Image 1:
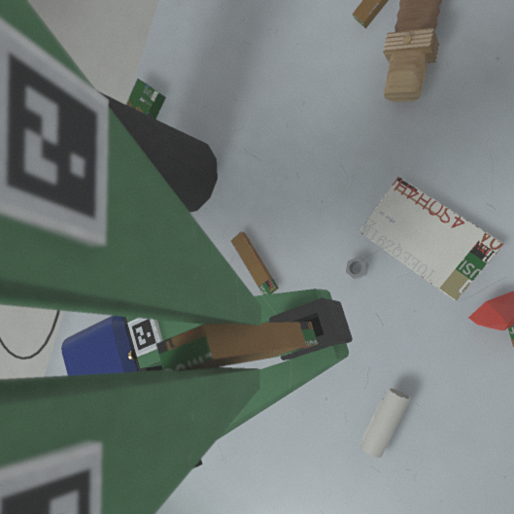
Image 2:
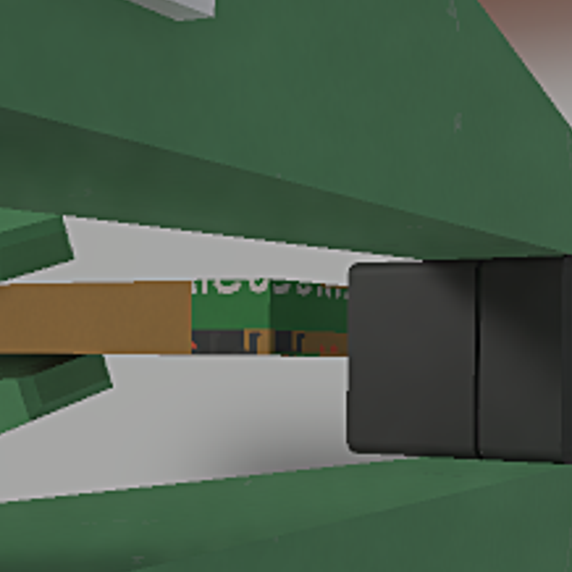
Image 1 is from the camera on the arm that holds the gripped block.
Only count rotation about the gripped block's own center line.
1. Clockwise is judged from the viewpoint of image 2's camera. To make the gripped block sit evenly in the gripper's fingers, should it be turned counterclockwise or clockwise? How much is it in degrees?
counterclockwise, 19 degrees
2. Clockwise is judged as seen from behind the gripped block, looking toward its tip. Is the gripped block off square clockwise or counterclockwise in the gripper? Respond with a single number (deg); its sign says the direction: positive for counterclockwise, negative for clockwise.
+19
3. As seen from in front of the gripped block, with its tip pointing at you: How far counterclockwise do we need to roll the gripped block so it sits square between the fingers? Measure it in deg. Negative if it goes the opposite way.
+19
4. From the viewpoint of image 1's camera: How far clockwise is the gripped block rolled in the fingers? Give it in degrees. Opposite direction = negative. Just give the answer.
-19
